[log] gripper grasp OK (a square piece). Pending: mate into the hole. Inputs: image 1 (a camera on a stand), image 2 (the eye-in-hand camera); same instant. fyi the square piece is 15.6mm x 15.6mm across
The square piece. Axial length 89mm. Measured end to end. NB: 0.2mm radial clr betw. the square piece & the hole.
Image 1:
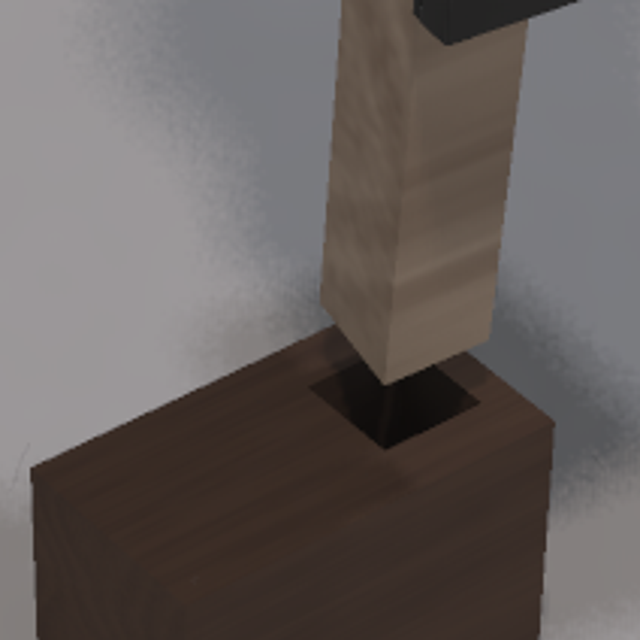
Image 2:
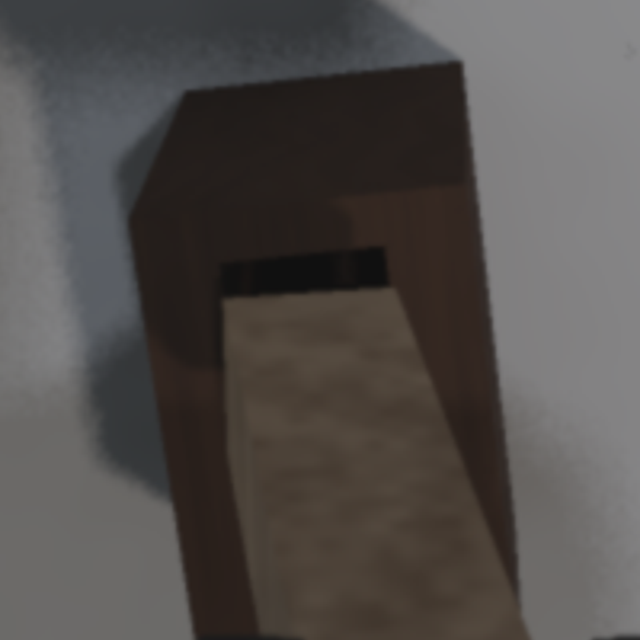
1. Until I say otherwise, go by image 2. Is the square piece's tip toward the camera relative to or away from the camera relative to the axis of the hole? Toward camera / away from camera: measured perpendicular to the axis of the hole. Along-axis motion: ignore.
Toward

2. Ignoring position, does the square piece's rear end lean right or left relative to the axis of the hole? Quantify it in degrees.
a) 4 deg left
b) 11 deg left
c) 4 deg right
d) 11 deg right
d

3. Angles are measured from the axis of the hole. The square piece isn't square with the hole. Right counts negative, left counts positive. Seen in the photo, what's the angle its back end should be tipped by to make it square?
11°

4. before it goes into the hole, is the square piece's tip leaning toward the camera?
yes

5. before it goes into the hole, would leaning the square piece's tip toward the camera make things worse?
yes

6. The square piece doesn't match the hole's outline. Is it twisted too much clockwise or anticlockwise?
clockwise

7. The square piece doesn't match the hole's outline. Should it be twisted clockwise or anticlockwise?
anticlockwise
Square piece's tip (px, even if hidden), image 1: (403, 326)
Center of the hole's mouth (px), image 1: (394, 395)
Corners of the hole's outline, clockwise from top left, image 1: (307, 386), (403, 340), (482, 403), (385, 451)
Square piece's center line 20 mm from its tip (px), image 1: (414, 217)
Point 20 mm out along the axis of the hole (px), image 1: (399, 269)
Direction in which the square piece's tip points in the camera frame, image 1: [-0.08, 0.55, 0.83]
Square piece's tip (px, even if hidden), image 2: (309, 366)
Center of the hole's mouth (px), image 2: (312, 332)
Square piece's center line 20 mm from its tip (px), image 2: (337, 468)
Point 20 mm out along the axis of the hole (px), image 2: (299, 412)
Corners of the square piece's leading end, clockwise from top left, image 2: (234, 304), (381, 294), (382, 427), (237, 438)
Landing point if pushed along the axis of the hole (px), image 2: (316, 325)
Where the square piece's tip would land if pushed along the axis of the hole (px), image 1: (400, 394)

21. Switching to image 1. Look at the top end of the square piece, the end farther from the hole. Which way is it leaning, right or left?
Right

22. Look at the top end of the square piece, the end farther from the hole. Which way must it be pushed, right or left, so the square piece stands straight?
Left
